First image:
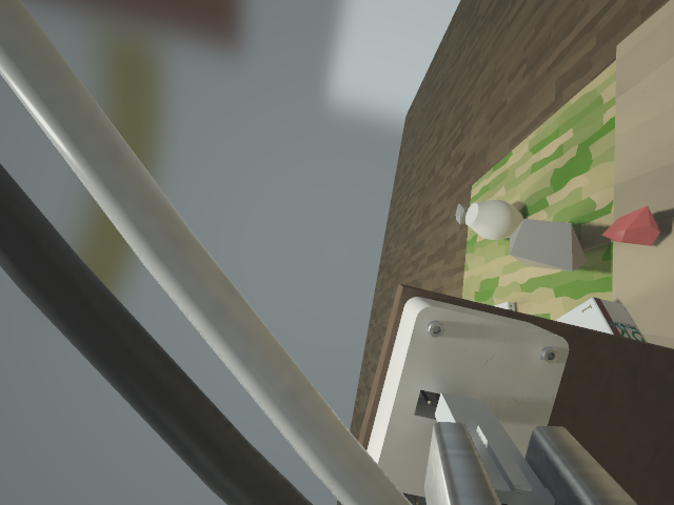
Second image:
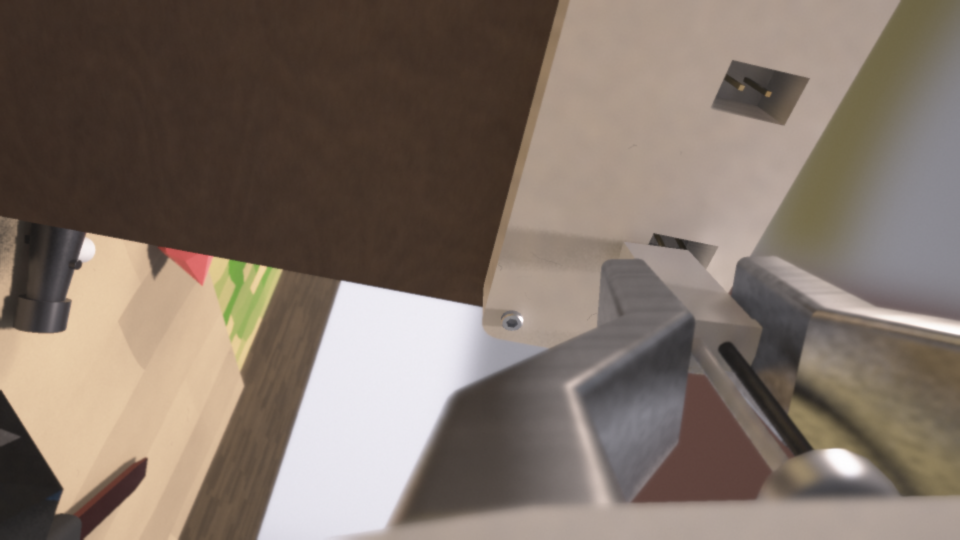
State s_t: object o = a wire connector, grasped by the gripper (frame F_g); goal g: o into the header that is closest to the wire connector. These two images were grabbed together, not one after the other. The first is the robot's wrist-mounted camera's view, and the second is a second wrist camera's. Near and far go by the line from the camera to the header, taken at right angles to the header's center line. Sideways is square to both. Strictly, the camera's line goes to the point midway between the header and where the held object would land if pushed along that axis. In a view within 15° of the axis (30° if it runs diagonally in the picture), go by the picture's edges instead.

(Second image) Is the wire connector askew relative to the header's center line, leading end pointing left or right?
left
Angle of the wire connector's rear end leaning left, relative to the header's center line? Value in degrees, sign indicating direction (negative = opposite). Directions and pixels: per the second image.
-6.6
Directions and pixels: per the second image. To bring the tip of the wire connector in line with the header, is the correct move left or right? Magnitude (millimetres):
right, 5 mm
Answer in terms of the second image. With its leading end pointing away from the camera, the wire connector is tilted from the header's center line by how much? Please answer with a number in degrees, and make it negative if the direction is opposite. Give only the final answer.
+4.7
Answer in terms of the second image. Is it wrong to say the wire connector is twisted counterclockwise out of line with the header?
No
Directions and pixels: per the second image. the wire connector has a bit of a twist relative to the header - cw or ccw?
ccw
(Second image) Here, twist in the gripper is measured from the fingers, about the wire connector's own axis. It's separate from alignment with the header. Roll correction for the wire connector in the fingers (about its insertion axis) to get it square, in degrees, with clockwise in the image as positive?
-9.2°
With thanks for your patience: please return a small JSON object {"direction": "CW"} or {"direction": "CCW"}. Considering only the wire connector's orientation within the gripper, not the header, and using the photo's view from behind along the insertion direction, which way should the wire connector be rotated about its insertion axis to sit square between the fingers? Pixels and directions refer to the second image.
{"direction": "CCW"}
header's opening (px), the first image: [438, 407]
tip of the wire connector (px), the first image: [459, 407]
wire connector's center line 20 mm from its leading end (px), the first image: [500, 482]
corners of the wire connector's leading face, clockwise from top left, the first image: [440, 391], [484, 399], [477, 421], [434, 414]
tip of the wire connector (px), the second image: [649, 262]
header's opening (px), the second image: [677, 256]
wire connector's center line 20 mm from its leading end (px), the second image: [695, 325]
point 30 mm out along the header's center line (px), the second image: [744, 384]
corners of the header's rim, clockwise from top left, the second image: [653, 232], [718, 246], [700, 279], [638, 266]
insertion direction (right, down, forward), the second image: [0.04, -0.55, 0.84]
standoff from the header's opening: 1 mm
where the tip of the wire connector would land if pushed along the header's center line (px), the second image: [648, 259]
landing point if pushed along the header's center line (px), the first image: [457, 404]
